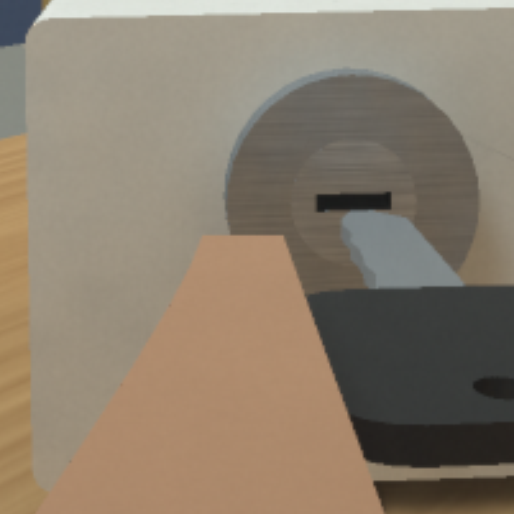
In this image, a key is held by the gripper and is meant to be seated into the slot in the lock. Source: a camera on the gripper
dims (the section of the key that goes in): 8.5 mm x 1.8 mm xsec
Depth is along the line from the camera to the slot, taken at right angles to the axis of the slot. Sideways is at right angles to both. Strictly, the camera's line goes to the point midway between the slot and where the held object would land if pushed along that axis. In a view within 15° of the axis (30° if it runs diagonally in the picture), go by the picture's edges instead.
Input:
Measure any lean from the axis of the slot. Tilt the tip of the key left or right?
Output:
Right

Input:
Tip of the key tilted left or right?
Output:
Left

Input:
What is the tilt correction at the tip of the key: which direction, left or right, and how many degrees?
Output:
Right, 2.4°

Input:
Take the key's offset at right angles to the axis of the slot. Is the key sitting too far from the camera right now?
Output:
No

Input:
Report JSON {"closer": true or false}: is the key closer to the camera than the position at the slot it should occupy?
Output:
{"closer": true}

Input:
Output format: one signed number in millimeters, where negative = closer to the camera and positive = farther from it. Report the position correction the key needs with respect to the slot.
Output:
0.7
